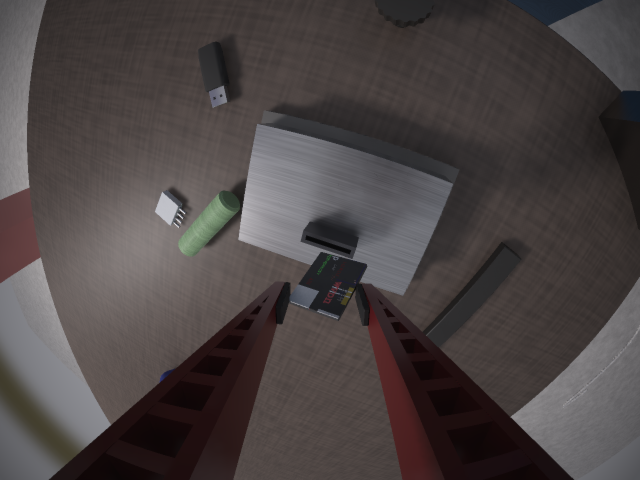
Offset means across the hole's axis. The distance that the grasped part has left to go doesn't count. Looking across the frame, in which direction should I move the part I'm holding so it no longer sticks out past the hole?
To the left.
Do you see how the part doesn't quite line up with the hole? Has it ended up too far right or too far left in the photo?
It's ended up too far right.
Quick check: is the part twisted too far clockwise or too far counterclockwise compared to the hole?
counterclockwise
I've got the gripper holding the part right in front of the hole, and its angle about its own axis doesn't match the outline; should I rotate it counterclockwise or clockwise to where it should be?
Rotate it 15° clockwise.
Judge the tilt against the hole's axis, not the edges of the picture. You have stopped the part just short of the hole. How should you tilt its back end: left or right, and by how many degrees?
Right, 9°
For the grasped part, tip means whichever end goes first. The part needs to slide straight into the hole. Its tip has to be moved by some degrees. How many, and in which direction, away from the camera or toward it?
22 degrees, away from the camera.
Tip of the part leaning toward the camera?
Yes
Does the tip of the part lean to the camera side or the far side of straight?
It leans to the camera side, by 22°.
